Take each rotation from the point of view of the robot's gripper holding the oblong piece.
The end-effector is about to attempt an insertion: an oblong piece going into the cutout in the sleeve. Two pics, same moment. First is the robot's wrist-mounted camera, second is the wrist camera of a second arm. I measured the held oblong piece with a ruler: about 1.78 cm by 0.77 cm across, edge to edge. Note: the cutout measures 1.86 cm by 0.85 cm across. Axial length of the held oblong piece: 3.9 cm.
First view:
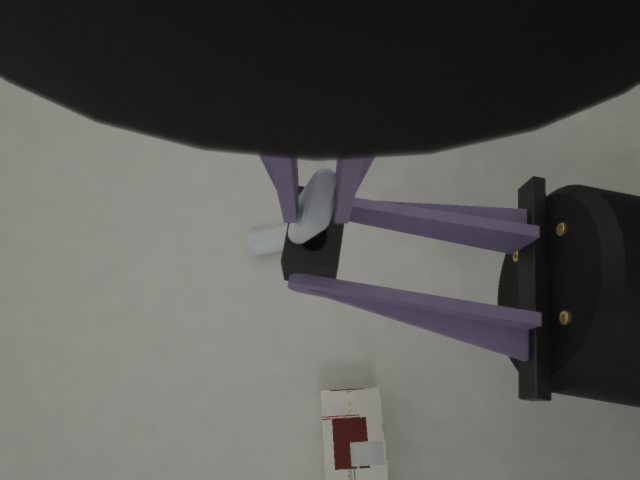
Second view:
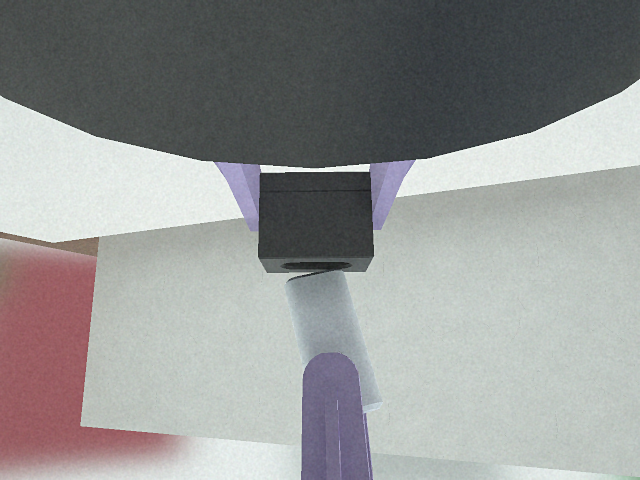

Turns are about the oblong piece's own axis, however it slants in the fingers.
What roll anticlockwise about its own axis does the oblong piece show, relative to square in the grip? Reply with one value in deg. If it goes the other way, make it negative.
-14
